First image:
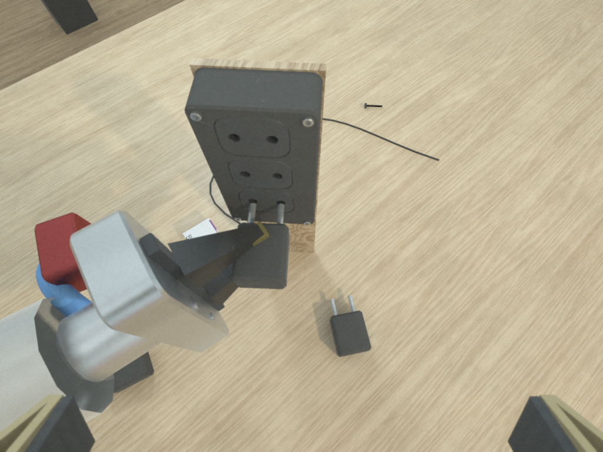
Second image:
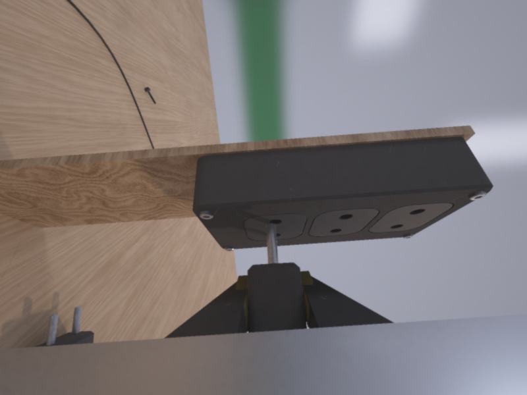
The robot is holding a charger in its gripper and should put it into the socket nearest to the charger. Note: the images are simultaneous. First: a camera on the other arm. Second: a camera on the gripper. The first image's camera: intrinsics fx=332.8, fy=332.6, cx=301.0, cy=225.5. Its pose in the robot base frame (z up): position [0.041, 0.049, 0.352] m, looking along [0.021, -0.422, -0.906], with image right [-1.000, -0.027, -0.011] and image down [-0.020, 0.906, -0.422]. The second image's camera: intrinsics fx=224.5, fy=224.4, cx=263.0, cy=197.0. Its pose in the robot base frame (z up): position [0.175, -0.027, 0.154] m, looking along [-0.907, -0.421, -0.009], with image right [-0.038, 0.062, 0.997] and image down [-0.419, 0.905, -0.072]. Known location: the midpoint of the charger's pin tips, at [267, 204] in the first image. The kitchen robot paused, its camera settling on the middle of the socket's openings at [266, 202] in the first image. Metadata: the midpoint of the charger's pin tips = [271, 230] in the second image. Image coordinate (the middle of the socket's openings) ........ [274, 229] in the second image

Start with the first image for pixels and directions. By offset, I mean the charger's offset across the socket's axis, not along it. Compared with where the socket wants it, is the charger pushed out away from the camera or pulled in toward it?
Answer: Pushed out
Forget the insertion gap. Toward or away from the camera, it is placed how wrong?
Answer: Too far away from the camera
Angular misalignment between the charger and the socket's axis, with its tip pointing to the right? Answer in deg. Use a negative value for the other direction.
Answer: -2
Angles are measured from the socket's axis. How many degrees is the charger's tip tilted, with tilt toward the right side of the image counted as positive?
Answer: -2°
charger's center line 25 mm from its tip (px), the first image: [263, 238]
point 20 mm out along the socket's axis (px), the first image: [263, 229]
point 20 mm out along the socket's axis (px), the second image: [278, 271]
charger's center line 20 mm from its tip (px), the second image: [273, 273]
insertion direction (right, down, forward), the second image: [-0.06, -0.88, 0.46]
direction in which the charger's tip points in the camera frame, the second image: [-0.05, -0.90, 0.44]
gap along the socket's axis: 0.0005 m
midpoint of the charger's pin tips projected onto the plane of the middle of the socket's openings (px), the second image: [271, 229]
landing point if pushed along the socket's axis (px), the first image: [267, 203]
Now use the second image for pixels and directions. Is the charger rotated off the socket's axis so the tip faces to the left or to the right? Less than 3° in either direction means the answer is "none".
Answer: none
